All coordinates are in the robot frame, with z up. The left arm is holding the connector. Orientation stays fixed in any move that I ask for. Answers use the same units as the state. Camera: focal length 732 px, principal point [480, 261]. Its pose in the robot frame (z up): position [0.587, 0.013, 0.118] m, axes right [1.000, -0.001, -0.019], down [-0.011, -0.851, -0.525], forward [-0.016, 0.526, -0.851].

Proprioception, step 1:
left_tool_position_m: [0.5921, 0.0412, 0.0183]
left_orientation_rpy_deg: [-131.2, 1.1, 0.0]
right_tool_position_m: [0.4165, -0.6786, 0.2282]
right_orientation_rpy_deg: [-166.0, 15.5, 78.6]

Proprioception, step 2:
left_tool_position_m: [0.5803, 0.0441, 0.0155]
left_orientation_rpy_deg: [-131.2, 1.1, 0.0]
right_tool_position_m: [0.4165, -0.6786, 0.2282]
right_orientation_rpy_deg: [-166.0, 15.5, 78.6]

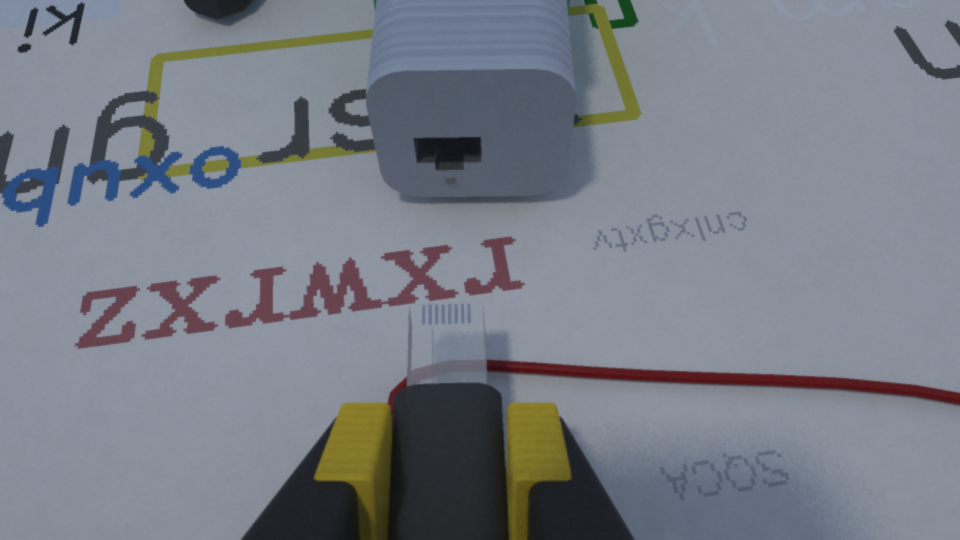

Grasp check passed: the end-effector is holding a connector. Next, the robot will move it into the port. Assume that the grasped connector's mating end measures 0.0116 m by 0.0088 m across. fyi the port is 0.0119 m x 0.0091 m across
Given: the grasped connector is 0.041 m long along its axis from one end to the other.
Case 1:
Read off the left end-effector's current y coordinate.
0.0441
